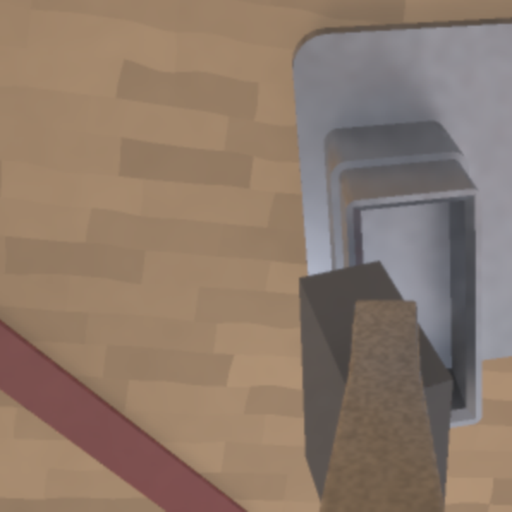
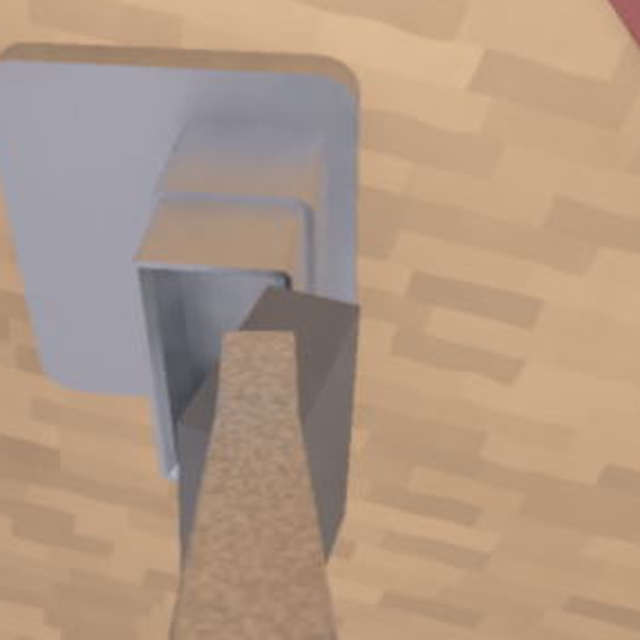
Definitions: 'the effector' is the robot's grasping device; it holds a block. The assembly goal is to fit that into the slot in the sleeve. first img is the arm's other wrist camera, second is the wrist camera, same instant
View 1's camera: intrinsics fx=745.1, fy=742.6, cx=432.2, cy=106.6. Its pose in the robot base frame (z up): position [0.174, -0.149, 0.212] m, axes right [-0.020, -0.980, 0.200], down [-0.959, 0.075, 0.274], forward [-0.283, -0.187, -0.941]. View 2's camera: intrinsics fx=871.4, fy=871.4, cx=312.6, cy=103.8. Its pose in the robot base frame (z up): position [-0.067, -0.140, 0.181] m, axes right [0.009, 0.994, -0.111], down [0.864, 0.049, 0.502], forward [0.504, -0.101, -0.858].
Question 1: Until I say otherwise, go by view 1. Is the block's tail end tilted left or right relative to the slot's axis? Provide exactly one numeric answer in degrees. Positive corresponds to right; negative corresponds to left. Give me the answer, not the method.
10

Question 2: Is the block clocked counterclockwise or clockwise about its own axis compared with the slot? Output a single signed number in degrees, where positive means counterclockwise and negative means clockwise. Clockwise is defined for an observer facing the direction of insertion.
-1

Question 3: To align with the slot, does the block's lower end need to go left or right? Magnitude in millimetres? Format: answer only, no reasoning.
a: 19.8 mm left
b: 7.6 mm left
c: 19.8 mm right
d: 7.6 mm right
c

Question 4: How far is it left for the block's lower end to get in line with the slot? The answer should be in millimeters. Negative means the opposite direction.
-19.8

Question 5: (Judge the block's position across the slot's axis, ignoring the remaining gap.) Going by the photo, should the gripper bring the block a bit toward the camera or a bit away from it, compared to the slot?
A bit toward the camera, 1.3 mm.

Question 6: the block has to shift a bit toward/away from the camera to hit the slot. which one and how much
toward, 1.3 mm

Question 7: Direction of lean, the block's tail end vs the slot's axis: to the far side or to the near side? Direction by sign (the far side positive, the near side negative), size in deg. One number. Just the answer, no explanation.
10

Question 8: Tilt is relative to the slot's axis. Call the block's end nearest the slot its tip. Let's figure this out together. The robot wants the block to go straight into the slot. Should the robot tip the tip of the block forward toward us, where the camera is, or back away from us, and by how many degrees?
Back away from us, 10 degrees.
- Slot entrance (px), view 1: (418, 319)
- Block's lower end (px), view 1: (340, 362)
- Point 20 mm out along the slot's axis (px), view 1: (435, 370)
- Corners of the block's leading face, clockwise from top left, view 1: (298, 277), (379, 260), (377, 434), (305, 456)
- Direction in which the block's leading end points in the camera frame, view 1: [-0.40, -0.38, 0.84]
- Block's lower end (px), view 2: (308, 403)
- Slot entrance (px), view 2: (220, 386)
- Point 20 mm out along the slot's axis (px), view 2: (198, 469)
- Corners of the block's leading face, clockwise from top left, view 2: (268, 284), (361, 305), (345, 513), (263, 488)
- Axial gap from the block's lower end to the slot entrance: 6.3 mm
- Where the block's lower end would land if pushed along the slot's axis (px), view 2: (312, 378)
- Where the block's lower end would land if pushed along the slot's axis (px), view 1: (338, 346)

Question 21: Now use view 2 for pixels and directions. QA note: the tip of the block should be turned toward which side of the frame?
Left

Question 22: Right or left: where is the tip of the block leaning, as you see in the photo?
right
